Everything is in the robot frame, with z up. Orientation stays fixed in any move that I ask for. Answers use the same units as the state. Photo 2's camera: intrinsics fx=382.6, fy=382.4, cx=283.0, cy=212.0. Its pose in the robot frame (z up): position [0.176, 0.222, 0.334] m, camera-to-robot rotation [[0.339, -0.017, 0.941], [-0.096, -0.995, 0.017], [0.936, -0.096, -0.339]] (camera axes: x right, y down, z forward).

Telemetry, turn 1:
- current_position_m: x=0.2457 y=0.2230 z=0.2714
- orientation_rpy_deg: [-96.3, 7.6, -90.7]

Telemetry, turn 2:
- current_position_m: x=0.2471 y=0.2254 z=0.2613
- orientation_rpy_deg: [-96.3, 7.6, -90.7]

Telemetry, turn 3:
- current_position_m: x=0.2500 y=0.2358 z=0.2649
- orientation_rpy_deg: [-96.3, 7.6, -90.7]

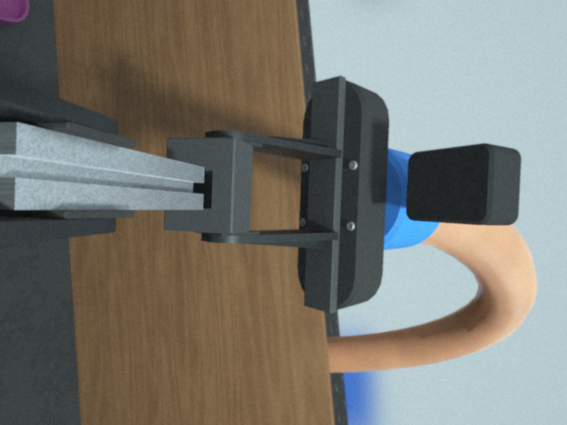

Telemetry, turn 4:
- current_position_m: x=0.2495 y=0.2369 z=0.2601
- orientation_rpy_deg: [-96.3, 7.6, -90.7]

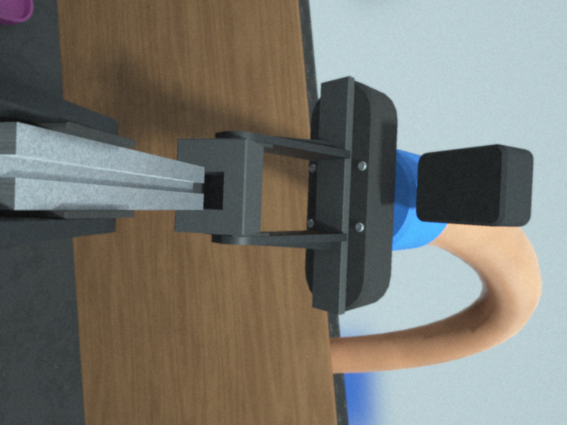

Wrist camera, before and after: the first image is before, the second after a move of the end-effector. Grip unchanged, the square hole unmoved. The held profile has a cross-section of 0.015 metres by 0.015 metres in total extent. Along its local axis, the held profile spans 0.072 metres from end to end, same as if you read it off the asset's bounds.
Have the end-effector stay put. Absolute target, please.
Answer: x=0.2495 y=0.2369 z=0.2601

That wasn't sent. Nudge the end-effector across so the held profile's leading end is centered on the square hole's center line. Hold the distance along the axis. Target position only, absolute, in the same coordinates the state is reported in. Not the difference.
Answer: x=0.2495 y=0.2369 z=0.2601

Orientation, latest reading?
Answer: [-96.3, 7.6, -90.7]

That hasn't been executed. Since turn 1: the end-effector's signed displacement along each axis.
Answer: x=0.0038 y=0.0139 z=-0.0113
